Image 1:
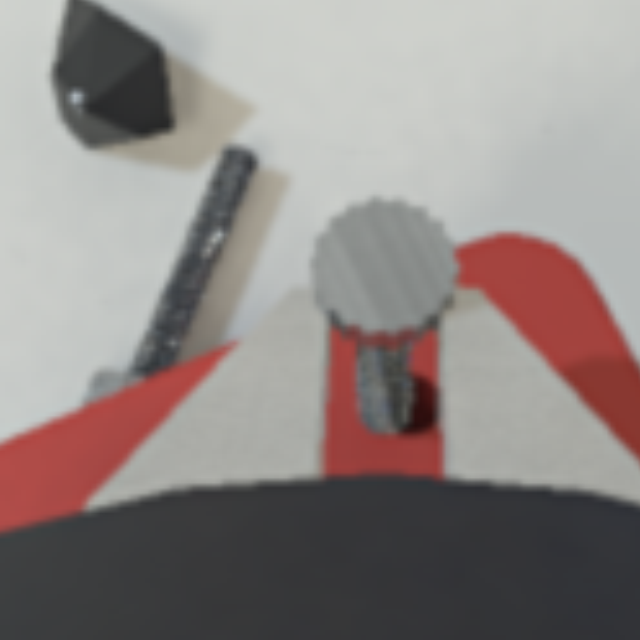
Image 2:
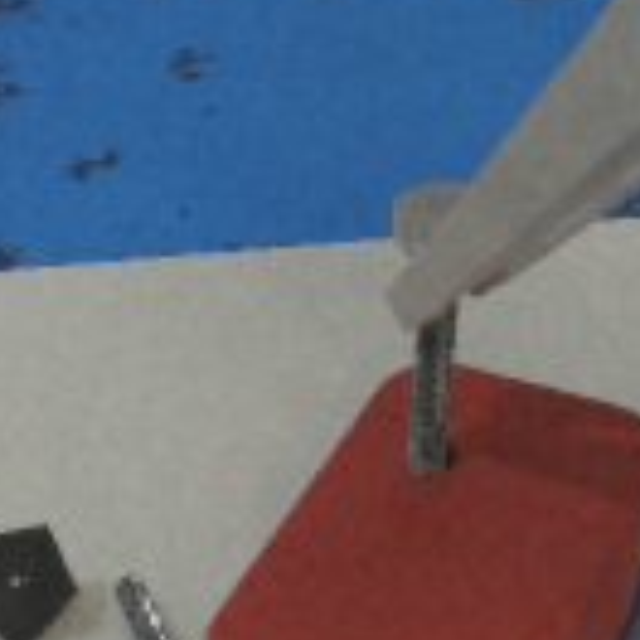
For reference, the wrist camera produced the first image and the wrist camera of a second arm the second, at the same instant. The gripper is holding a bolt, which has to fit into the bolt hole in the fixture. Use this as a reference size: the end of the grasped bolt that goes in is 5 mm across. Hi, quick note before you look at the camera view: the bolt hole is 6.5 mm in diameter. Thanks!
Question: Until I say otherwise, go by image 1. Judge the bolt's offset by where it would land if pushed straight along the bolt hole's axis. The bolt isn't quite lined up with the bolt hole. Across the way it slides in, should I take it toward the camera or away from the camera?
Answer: away

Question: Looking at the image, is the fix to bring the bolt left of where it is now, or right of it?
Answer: The fix is to bring it right.
